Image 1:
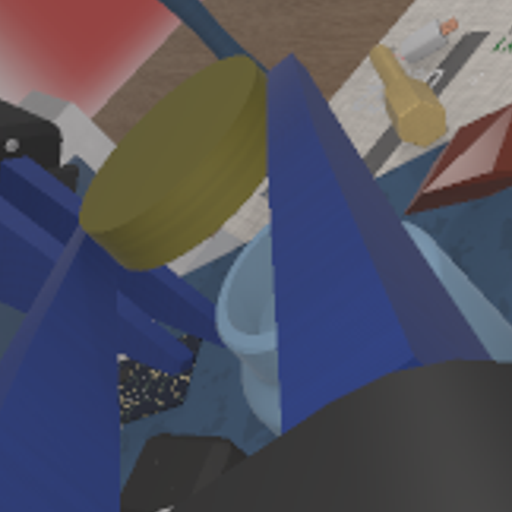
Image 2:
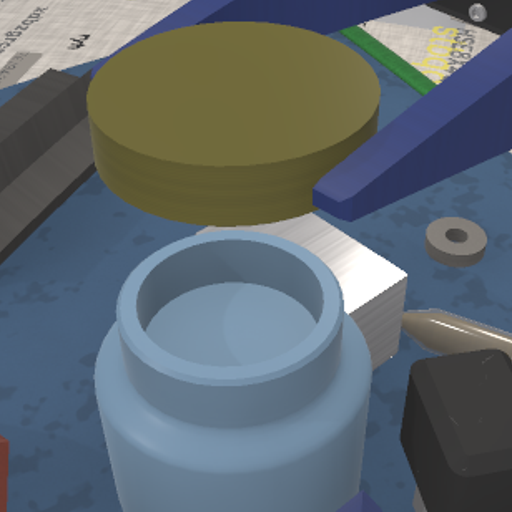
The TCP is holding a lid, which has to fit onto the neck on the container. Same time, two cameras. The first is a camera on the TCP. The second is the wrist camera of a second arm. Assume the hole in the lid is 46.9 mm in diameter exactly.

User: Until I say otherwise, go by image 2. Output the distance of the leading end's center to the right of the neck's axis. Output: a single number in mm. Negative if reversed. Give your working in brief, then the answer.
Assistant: Leading end at [234, 141], neck at [229, 298]
Gap along the axis ≈ 33.3 mm
Pushed straight on, it lands at [238, 279]
Its miss has a component of 9.8 px to the right
Scale that way ≈ 4.99 px/mm
Offset = 9.8 / 4.99 = 2.0 mm
Answer: +2.0
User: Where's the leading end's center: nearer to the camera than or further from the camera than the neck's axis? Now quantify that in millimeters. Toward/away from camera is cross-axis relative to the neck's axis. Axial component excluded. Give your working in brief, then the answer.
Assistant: Image 2: leading end at [234, 141], neck at [229, 298]
Image 1: leading end at [202, 176], neck at [286, 266]
Let g be the gap along the axis, d the offset away from image 2's camera, and s the offset to the right in image 2
s ≈ 2.0 mm
In image 2 it looks 28.4 mm out along the axis: 0.74 g + 0.68 d = 28.4
In image 1 it looks 25.7 mm out along the axis: 0.86 g - 0.45 d - 0.22 s = 25.7
Solving: g = 33.3 mm, d = 5.5 mm
Answer: 5.5 mm further
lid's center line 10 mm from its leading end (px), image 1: [171, 145]
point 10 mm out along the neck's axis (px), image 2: [228, 260]
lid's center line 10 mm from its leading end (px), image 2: [233, 94]
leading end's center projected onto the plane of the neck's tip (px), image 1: [298, 273]
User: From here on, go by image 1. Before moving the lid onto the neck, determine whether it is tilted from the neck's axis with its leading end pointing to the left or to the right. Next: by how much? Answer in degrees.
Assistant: 0°
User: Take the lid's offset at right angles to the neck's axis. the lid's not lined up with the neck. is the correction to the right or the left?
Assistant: to the left
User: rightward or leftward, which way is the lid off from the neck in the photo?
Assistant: rightward
